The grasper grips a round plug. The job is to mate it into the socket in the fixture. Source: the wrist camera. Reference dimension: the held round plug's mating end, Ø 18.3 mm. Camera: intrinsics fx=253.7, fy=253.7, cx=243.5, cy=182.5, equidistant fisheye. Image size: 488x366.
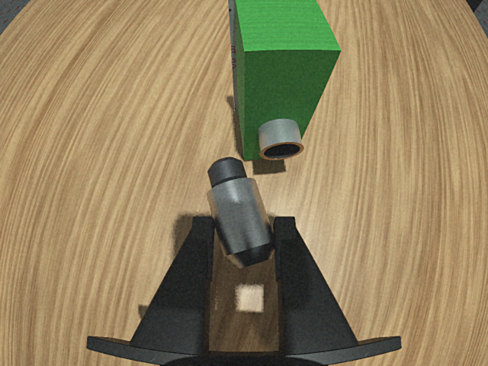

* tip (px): (223, 162)
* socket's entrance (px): (282, 151)
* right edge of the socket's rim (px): (300, 149)
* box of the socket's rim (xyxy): [263, 143, 300, 158]
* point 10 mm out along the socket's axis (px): (285, 170)
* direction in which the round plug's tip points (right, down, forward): [-0.29, -0.91, 0.28]
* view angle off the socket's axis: 68 degrees
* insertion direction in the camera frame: [-0.11, -0.95, 0.28]
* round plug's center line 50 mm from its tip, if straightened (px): (233, 264)
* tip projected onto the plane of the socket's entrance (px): (223, 158)

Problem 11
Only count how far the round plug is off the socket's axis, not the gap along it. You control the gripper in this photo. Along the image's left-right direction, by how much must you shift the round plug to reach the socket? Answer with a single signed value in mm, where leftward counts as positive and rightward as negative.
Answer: -30.0 mm

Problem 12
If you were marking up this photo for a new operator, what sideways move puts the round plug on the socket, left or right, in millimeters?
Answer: Right, 30.0 mm
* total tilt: 11 degrees
